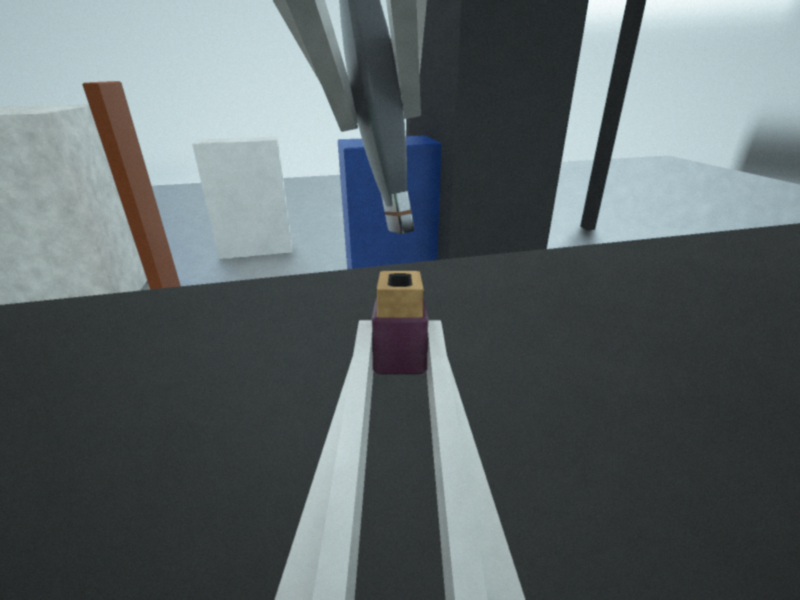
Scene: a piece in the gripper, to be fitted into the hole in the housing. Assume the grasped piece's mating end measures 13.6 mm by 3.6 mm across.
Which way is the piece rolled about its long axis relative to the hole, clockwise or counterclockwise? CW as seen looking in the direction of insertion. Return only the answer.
Counterclockwise
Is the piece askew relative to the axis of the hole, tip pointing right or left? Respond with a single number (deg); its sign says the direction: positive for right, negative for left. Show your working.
Tip at (400, 230)
50 mm back along its center line: (359, 13)
If it were straight, that would be at (401, 8)
The difference has a component of 41.5 px left
At about 4.41 px/mm, that's 41.5 / 4.41 = 9.4 mm
Its back end leans asin(9.4 / 50) = 11° that way, so its tip points right
Final answer: 11
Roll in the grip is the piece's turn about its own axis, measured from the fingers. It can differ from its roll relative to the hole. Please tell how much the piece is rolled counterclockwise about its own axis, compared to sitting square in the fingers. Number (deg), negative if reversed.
16
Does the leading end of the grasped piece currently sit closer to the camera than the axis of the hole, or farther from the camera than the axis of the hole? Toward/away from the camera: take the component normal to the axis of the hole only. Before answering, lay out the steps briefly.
Tip at (400, 230), hole at (399, 279)
Gap along the axis ≈ 14.8 mm
Pushed straight in, it lands at (400, 286)
Its miss has a component of 6.6 px closer to the camera
Scale that way ≈ 0.87 px/mm
Offset = 6.6 / 0.87 = 7.6 mm
Final answer: Closer
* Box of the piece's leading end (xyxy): [388, 228, 414, 234]
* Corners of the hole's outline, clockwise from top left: (391, 273), (408, 273), (410, 286), (389, 286)
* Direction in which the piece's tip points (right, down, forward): [0.19, 0.94, 0.27]
